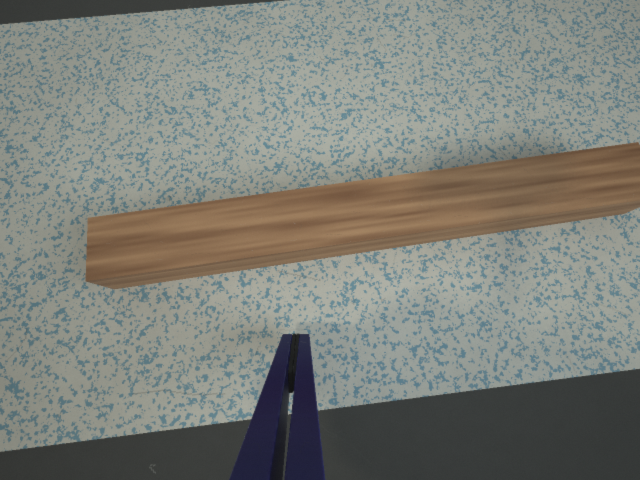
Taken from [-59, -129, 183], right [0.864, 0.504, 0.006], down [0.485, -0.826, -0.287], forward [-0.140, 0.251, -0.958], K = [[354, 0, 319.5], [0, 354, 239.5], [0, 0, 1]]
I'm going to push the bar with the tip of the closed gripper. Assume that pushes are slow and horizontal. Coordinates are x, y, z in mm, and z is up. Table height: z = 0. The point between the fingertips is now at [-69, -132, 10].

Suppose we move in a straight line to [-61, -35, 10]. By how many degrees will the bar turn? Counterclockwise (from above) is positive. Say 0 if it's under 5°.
0
